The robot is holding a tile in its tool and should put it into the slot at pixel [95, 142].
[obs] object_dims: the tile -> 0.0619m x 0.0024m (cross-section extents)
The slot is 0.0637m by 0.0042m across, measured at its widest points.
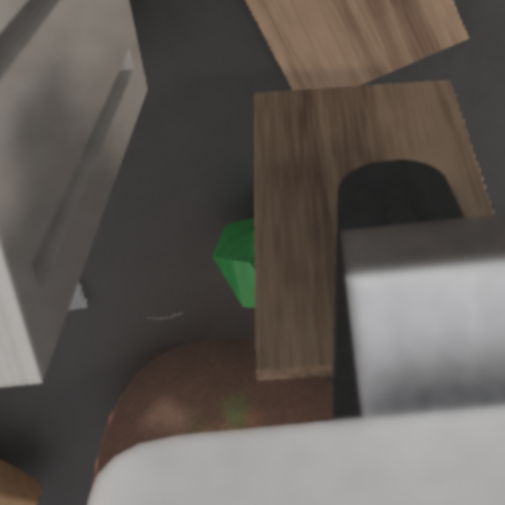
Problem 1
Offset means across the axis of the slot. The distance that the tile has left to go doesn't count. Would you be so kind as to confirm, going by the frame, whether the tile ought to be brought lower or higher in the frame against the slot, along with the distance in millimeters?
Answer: Higher, 13 mm

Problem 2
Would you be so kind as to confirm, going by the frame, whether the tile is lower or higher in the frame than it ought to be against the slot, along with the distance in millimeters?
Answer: Lower, 13 mm

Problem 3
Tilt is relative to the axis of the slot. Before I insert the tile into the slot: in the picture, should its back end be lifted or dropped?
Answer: Lifted

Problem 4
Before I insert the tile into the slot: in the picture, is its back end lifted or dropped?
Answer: Dropped

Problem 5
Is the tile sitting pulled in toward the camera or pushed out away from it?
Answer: Pushed out away from the camera, 19 mm.

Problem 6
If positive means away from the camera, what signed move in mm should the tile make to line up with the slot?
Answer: -19 mm

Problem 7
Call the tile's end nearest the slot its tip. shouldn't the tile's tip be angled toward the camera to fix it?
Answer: no
